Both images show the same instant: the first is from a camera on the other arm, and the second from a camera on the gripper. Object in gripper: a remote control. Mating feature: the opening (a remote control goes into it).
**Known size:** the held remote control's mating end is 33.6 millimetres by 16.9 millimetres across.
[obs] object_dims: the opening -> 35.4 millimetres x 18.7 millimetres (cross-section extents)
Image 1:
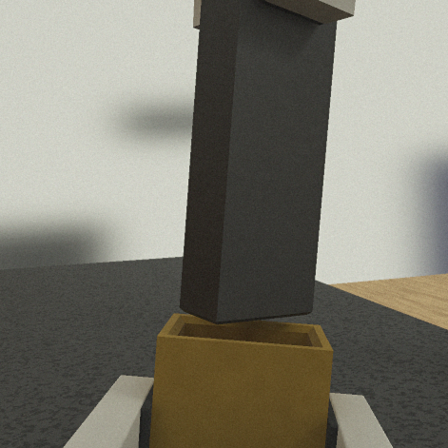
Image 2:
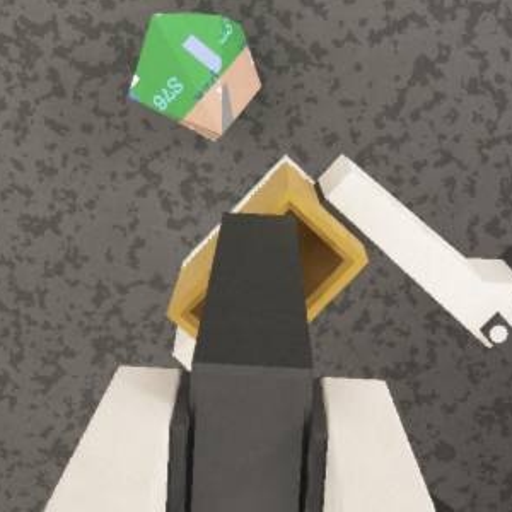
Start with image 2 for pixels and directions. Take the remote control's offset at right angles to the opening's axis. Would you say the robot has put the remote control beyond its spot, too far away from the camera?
No
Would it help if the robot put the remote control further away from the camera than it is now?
Yes
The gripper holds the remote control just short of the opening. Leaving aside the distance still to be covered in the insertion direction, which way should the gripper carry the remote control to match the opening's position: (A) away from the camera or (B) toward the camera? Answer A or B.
A
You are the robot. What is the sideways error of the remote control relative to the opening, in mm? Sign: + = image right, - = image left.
-3 mm
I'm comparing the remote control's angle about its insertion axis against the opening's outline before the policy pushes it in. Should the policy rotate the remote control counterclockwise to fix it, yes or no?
No.
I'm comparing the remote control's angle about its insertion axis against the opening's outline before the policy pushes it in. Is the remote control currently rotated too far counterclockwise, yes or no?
Yes.
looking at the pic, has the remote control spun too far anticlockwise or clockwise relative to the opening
anticlockwise
